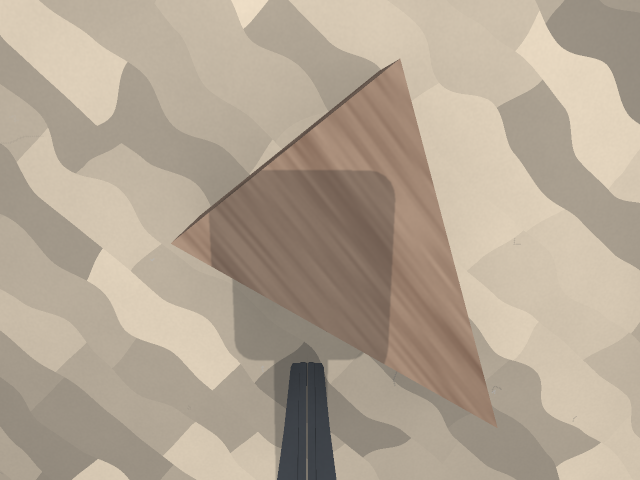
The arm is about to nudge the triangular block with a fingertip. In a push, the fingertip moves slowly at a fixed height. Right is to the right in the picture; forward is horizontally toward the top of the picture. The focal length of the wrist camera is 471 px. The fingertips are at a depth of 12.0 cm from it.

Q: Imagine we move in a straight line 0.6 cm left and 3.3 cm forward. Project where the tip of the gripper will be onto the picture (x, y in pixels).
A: (278, 245)

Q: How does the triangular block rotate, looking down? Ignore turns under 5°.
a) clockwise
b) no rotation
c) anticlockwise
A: a

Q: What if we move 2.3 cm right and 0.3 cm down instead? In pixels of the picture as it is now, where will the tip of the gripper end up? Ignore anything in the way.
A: (394, 361)

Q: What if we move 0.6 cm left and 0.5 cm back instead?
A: (284, 386)

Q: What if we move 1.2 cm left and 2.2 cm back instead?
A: (263, 442)

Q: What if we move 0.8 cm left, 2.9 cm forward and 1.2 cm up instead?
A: (267, 278)

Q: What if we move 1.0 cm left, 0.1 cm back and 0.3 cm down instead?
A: (267, 368)
